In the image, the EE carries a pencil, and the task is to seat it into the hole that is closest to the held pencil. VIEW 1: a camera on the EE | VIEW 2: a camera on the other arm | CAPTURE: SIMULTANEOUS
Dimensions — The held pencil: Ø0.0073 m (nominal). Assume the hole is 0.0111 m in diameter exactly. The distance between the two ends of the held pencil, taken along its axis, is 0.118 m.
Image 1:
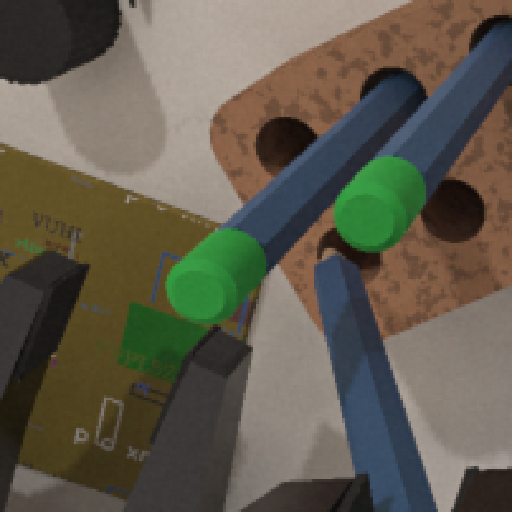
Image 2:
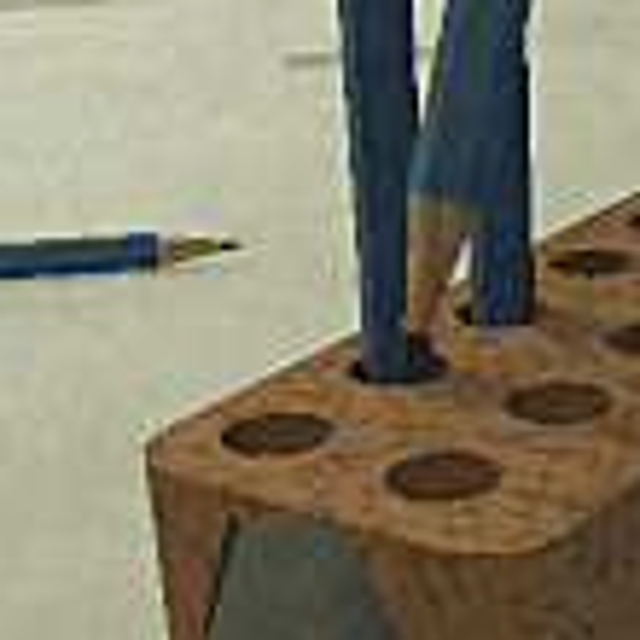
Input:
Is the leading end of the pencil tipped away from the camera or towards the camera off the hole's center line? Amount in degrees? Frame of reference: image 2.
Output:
towards, 11°

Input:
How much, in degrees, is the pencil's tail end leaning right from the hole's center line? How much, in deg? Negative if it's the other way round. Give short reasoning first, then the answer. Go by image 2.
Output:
Leading end at (407, 374)
20 mm back along its center line: (455, 156)
If it were straight, that would be at (393, 158)
The difference has a component of 62.0 px right
At about 11.49 px/mm, that's 62.0 / 11.49 = 5.4 mm
Its tail end leans asin(5.4 / 20) = 16° that way, so its leading end points left
Answer: 16

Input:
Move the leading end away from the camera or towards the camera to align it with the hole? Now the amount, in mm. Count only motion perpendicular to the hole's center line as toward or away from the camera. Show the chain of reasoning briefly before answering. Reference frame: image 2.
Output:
Image 2: leading end at (407, 374), hole at (443, 476)
Image 1: leading end at (328, 248), hole at (349, 256)
Let g be the gap along the axis, d the offset away from image 2's camera, and s the offset to the right in image 2
s ≈ -2.7 mm
In image 2 it looks 9.4 mm out along the axis: 0.91 g + 0.42 d = 9.4
In image 1 it looks 1.0 mm out along the axis: 0.41 g - 0.89 d - 0.18 s = 1.0
Solving: g = 8.7 mm, d = 3.4 mm
Answer: towards, 3.4 mm

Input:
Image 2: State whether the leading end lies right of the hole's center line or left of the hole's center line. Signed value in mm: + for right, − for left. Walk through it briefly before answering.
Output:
Leading end at (407, 374), hole at (443, 476)
Gap along the axis ≈ 8.8 mm
Pushed straight in, it lands at (413, 462)
Its miss has a component of 29.5 px left
Scale that way ≈ 10.88 px/mm
Offset = 29.5 / 10.88 = 2.7 mm
Answer: -2.7
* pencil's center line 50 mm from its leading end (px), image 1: (356, 349)
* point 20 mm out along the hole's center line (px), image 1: (317, 297)
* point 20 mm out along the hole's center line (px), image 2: (431, 265)
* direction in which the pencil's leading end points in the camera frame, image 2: [-0.21, 0.95, 0.22]
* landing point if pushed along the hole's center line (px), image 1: (342, 231)

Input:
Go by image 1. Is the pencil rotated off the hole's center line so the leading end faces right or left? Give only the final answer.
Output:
left

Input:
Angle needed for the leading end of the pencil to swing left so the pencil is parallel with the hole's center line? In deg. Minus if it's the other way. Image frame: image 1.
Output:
-19
